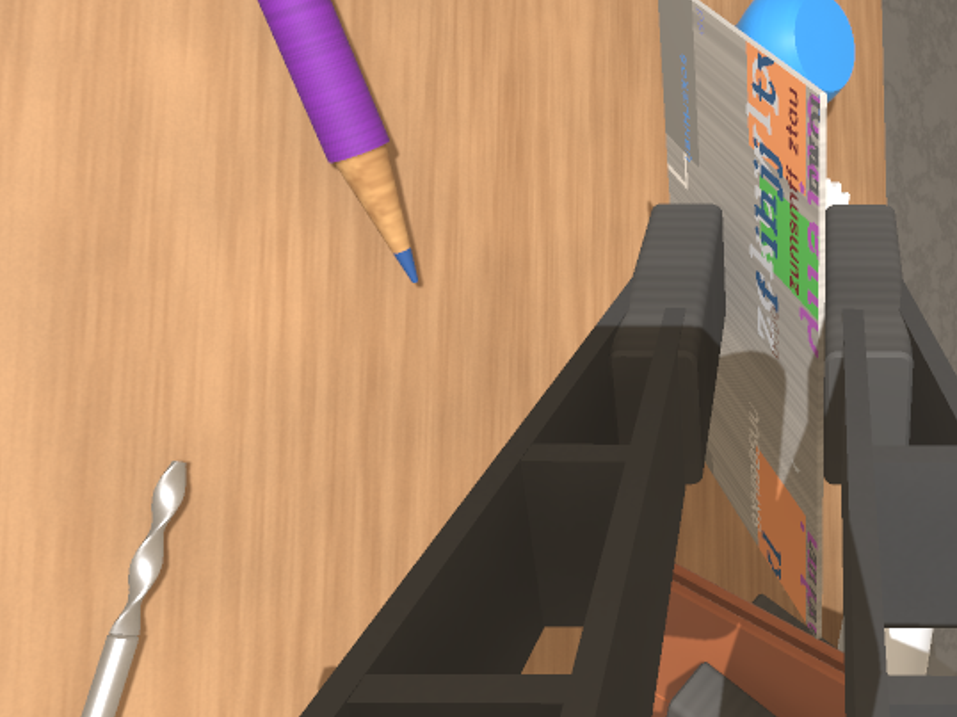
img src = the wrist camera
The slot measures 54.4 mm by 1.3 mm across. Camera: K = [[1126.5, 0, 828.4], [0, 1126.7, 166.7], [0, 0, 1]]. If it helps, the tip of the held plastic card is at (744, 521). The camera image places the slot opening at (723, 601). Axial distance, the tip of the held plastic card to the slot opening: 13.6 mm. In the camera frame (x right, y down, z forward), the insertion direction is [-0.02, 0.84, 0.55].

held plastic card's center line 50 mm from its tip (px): (736, 259)
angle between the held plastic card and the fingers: 90°
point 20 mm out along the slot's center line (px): (718, 522)
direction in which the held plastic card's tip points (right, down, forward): [-0.01, 0.90, 0.44]
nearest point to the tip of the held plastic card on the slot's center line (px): (720, 548)
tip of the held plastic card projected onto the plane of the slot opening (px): (746, 573)
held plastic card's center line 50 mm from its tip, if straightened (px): (735, 284)

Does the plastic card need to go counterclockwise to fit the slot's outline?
Yes

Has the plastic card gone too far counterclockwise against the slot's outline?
No

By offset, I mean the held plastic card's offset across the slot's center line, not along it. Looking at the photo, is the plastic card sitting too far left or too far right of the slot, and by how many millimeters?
Too far right, 4.1 mm

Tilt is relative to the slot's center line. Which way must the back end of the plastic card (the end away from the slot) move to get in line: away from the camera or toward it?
Toward it

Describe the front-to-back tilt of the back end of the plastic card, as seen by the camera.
Leaning away from the camera

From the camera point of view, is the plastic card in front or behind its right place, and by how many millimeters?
Behind, 5.1 mm

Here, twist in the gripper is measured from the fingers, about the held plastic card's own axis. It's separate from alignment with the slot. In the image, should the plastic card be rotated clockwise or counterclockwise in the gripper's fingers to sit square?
clockwise

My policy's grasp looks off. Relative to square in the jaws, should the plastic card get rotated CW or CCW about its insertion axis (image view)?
CW
